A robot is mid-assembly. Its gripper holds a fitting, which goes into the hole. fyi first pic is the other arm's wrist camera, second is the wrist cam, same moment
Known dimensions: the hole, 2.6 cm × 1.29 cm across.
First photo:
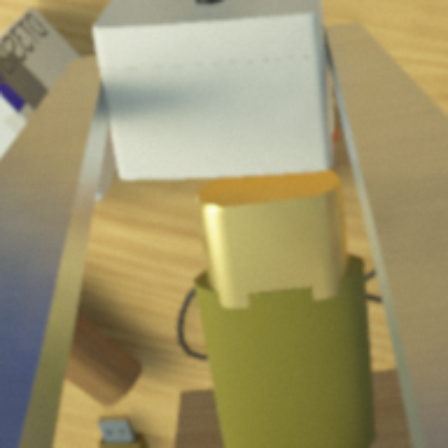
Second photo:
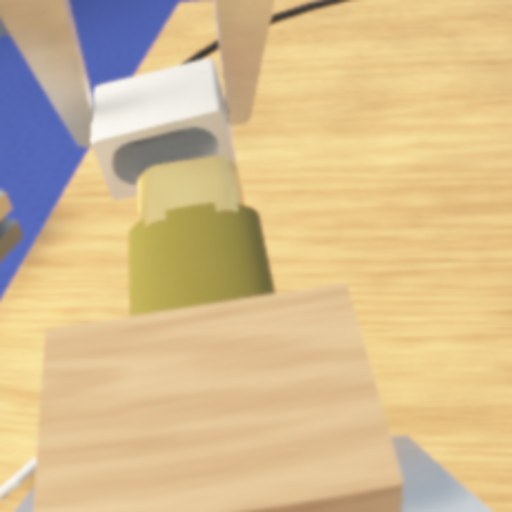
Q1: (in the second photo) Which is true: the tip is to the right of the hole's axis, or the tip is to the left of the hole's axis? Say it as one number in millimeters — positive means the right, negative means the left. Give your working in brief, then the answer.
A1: Tip at (188, 177), hole at (165, 156)
Gap along the axis ≈ 8.6 mm
Pushed straight in, it lands at (186, 155)
Its miss has a component of 20.9 px to the right
Scale that way ≈ 4.28 px/mm
Offset = 20.9 / 4.28 = 4.9 mm
=> 4.9
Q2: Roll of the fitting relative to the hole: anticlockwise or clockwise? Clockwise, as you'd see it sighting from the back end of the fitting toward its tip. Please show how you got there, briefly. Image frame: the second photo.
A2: Across its tip, its midline runs from (141, 185) to (235, 170)
Matched to the hole, that would run from (142, 189) to (234, 166)
So it's rolled about 6° clockwise
=> clockwise
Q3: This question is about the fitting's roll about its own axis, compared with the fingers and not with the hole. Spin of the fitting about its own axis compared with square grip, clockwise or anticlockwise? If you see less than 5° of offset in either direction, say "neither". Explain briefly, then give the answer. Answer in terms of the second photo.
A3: Across its tip, its midline runs from (141, 185) to (235, 170)
Square in the fingers, that would run from (141, 185) to (235, 170)
So it's rolled about 0°
=> neither
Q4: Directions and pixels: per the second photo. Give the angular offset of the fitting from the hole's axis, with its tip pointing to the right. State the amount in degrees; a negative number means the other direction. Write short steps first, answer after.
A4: Tip at (188, 177)
50 mm back along its center line: (205, 337)
If it were straight, that would be at (202, 340)
The difference has a component of 3.2 px to the right
At about 5.5 px/mm, that's 3.2 / 5.5 = 0.6 mm
Its back end leans asin(0.6 / 50) = 1° that way, so its tip points to the left
=> -1
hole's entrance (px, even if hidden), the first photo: (230, 146)
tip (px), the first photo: (267, 186)
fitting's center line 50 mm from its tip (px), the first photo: (296, 406)
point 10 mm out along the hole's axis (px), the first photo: (237, 199)
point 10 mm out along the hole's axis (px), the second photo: (166, 182)
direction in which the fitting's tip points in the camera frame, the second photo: [-0.07, -0.60, 0.80]
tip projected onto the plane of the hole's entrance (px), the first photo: (262, 140)
